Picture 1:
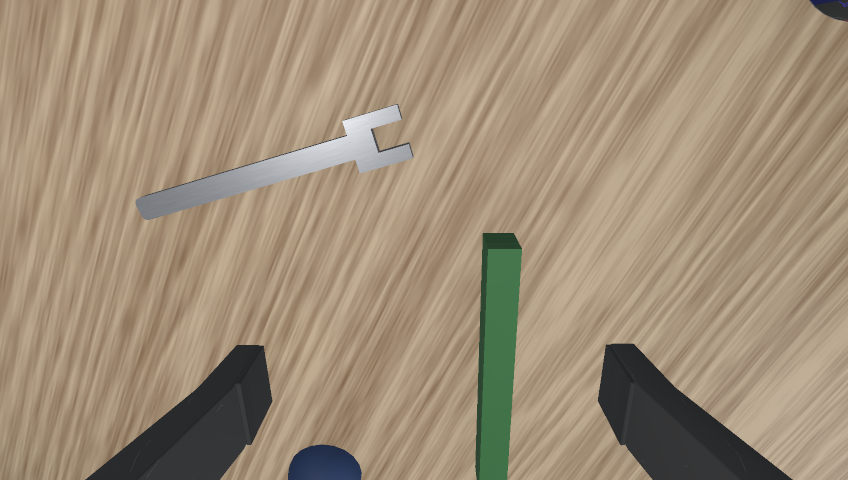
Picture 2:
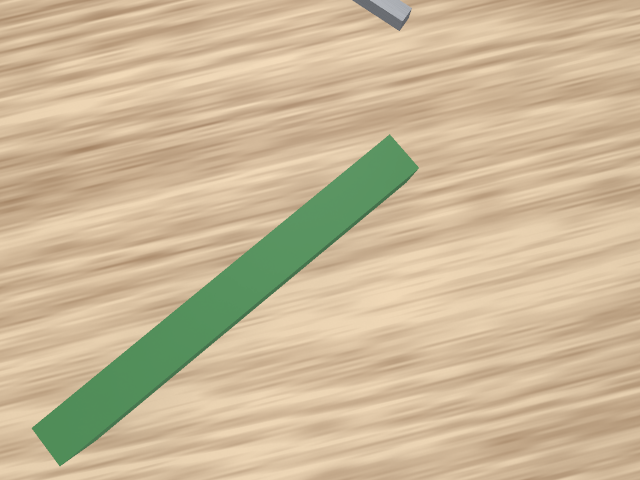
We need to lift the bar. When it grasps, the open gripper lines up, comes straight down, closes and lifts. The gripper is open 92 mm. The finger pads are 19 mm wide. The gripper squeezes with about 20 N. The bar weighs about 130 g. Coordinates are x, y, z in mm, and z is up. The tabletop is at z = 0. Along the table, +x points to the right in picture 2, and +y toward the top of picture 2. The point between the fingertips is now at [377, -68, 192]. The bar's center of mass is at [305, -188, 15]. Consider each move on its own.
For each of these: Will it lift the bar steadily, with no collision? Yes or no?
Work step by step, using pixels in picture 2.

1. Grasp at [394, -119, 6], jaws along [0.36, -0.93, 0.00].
Open fingertips: [377, 85] and [442, 242]
Their height above the table: 6 mm
Way in: clear.
The fingers overlap it by 25 mm from their tips.
They only catch its edge, so the first finger pushes it aside.
Answer: No

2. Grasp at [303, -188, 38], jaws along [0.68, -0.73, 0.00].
Open fingertips: [155, 222] and [294, 374]
Their height above the table: 38 mm
Way in: clear.
Between the pads: nothing. They close 7 mm short of it.
Answer: No

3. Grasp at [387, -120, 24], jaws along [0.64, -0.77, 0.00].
Open fingertips: [342, 86] and [465, 226]
Their height above the table: 24 mm
Way in: clear.
The fingers overlap it by 7 mm from their tips.
Width at the pads: 20 mm
Once gripped, the pads press on it head-on.
Weight: about 130 g
Center of mass: [237, 293], 103 mm horizontally from the middle of where it's gripped
The pads can hold that.
Answer: Yes

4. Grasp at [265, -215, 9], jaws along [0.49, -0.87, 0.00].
Open fingertips: [119, 268] and [203, 429]
Their height above the table: 9 mm
Way in: clear.
The fingers overlap it by 22 mm from their tips.
Width at the pads: 24 mm
Once gripped, the pads press on it head-on.
Weight: about 130 g
Center of mass: [237, 293], 48 mm horizontally from the middle of where it's gripped
The pads can hold that.
Answer: Yes

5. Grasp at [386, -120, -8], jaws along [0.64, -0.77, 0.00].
Open fingertips: [337, 111] and [443, 233]
Their height above the table: -8 mm
Way in: a finger hits the table at [461, 222].
Answer: No
